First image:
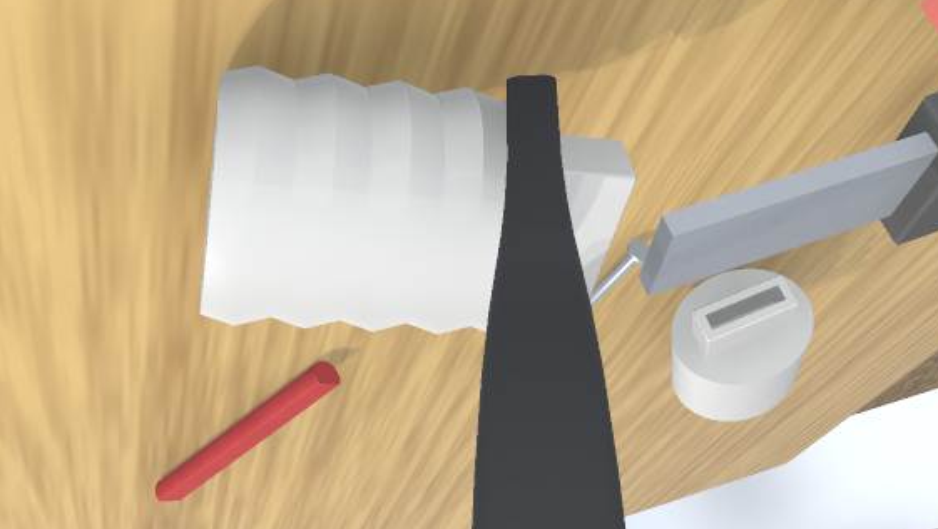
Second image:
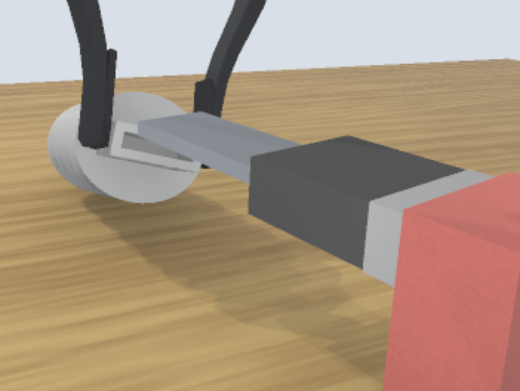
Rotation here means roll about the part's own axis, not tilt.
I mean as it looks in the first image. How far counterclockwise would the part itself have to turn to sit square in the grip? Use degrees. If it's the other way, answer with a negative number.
-2
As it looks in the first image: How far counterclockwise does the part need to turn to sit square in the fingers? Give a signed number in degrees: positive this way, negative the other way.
-2
